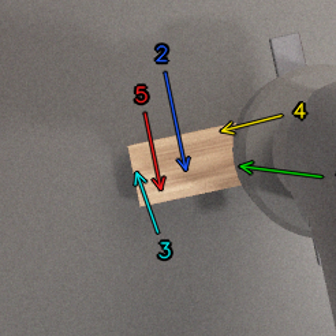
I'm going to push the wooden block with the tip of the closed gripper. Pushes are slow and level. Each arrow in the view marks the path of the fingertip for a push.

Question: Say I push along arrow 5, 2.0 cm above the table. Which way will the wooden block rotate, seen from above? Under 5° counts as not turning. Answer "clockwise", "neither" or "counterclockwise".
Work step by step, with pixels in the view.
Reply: The push goes from (145, 113) to (160, 189).
In the view, it goes mostly down.
The center of mass is at (196, 161).
The push's line passes left of the center of mass.
Pushing down, left of the center of mass, turns it counterclockwise.
Answer: counterclockwise
